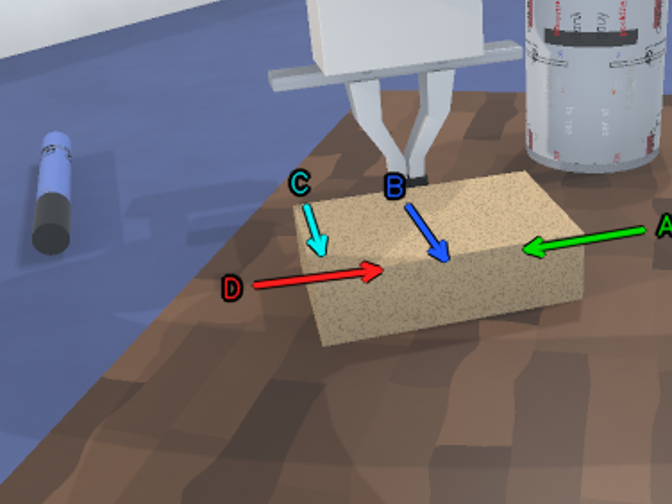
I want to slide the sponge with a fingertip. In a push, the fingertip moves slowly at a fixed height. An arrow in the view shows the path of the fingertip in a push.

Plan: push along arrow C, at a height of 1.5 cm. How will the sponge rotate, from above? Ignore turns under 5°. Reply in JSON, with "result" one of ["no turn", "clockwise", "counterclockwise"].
{"result": "counterclockwise"}
